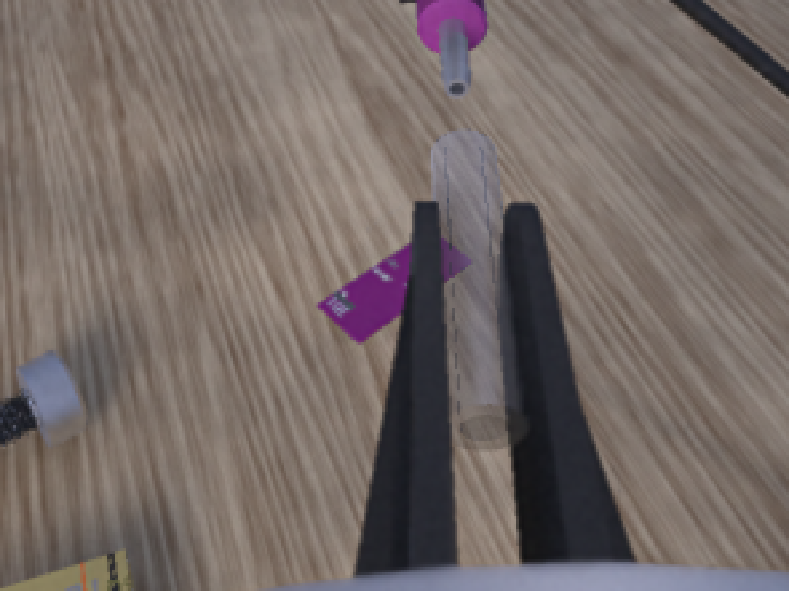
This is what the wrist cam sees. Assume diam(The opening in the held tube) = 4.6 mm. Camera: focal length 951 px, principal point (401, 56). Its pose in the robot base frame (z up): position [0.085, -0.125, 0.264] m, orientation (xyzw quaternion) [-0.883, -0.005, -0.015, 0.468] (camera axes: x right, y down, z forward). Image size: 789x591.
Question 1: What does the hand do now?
It's lined up and straight, so slide it straight on.
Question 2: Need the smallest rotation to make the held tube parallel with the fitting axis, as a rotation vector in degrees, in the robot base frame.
[-2, 0, 0]
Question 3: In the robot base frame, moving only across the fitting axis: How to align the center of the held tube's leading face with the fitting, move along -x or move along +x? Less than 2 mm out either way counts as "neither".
neither
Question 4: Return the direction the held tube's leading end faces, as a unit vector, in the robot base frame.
[0.00, 1.00, 0.08]
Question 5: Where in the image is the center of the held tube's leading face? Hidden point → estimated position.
(463, 152)
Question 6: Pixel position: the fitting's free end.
(457, 88)
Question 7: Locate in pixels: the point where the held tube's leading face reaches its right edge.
(495, 149)
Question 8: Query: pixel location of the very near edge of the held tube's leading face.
(461, 128)
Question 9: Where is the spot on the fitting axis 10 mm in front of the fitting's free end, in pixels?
(461, 139)
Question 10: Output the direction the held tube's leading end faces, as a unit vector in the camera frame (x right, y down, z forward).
[0.00, -0.62, 0.78]
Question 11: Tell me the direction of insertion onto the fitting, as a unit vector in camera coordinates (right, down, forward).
[0.00, -0.60, 0.80]
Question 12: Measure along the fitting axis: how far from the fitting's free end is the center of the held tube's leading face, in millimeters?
12.1 mm
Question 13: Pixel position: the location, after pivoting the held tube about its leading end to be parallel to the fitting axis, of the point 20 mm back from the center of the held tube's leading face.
(474, 282)
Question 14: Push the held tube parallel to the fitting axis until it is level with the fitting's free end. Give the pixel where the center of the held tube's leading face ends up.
(458, 89)
